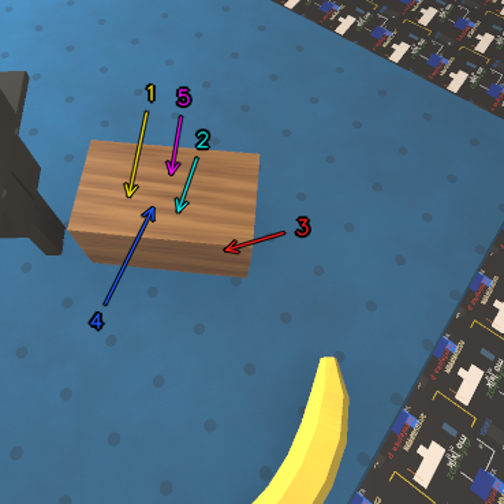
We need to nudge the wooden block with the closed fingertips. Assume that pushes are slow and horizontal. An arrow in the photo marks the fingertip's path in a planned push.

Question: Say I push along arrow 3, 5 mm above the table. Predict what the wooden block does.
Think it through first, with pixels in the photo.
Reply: The push goes from (283, 232) to (226, 250).
In the photo, it goes mostly left.
The center of mass is at (171, 211). Projected to the push's height, it's at (175, 225).
The push's line passes below the center of mass.
Pushing left, below the center of mass, turns it clockwise.
Answer: It slides, and turns clockwise by about 10° (seen from above).
